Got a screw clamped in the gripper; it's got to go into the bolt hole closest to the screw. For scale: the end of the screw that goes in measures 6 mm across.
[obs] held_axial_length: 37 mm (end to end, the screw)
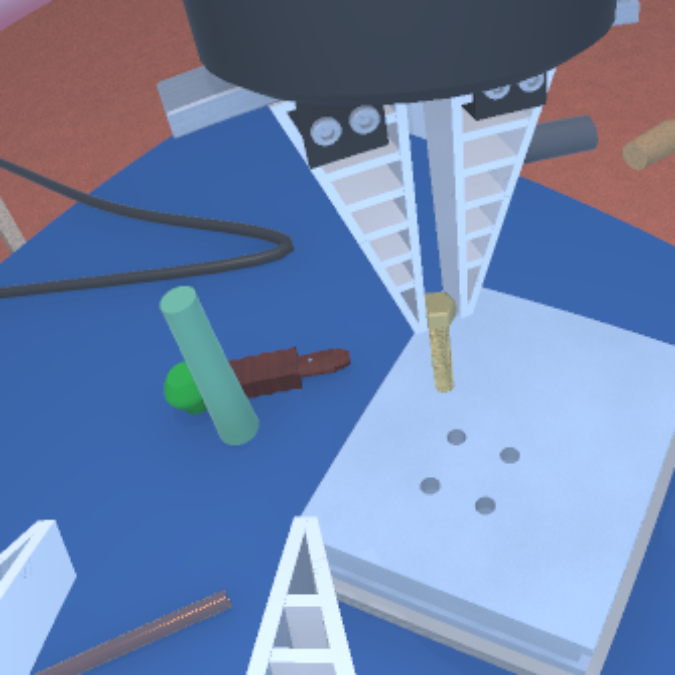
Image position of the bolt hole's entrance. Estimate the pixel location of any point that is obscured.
(456, 437)
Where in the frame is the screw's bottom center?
(444, 386)
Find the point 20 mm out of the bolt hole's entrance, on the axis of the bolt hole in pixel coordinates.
(453, 400)
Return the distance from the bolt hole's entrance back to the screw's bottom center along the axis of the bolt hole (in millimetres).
25.1 mm
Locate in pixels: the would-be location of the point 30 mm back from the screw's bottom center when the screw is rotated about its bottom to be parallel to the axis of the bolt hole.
(437, 319)
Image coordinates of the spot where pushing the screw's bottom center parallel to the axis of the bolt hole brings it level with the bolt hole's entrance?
(449, 432)
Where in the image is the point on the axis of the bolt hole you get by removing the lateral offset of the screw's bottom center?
(452, 390)
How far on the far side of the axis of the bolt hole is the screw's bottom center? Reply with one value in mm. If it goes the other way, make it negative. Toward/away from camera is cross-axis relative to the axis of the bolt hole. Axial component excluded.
2.1
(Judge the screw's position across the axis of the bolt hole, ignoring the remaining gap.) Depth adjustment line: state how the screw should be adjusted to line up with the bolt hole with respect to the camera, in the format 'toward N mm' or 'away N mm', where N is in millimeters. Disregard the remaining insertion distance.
toward 2.1 mm
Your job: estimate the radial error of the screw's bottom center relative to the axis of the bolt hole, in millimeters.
3.1 mm
